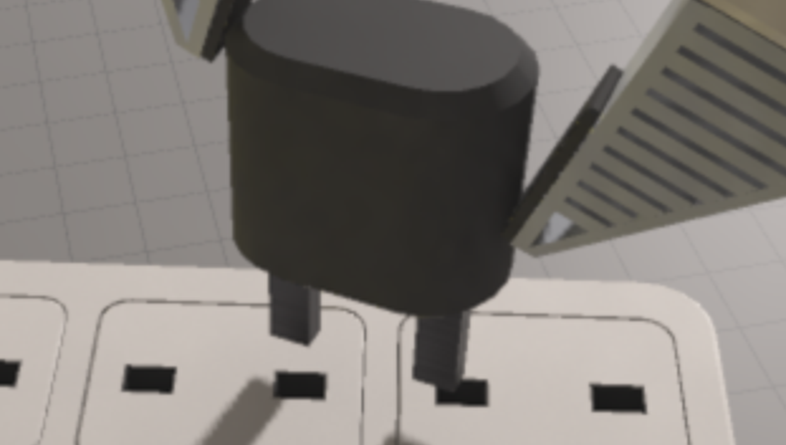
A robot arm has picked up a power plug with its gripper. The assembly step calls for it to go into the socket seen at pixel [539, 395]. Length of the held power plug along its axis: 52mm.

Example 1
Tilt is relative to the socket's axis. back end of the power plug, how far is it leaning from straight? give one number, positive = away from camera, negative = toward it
+4.1°

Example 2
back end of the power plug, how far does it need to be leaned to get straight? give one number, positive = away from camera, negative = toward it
-4.1°

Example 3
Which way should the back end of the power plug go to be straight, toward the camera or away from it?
Toward the camera, by 4.1°.

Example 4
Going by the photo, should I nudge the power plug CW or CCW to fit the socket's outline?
Nudge it 21.7° CCW.

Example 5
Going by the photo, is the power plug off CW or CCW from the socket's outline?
It's off 21.7° CW.

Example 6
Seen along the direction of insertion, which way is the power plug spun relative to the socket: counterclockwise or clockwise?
It's spun clockwise.

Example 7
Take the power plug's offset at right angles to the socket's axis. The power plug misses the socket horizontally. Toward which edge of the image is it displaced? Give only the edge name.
left

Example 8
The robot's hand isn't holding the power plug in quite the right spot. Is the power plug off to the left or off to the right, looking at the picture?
It's off to the left.

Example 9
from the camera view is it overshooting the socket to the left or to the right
to the left
